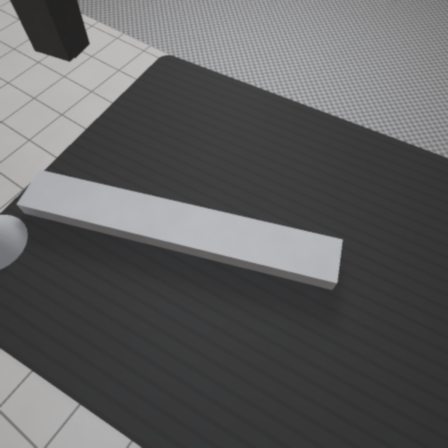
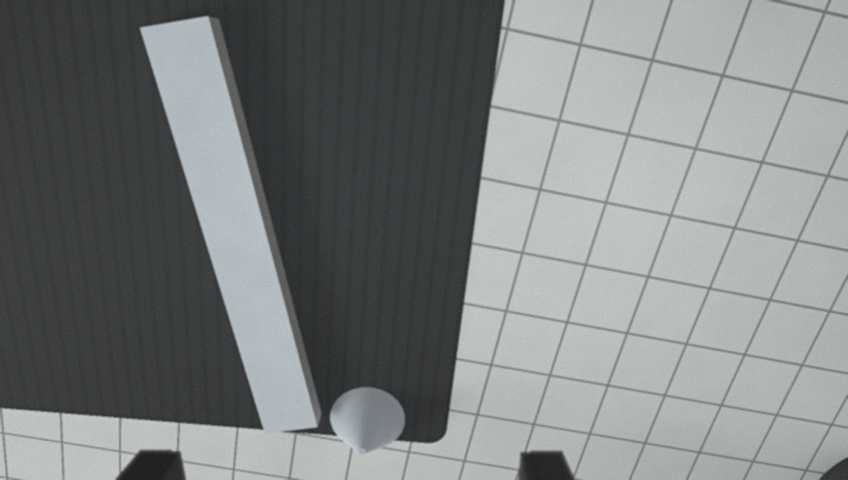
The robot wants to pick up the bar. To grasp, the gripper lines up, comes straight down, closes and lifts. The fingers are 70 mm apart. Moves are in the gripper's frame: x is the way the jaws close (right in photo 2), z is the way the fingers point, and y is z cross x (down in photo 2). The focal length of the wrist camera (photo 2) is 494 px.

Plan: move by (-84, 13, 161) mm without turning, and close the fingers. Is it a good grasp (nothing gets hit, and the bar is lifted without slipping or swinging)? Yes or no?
No

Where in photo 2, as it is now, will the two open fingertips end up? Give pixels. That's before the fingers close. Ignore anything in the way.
(170, 257) and (302, 258)
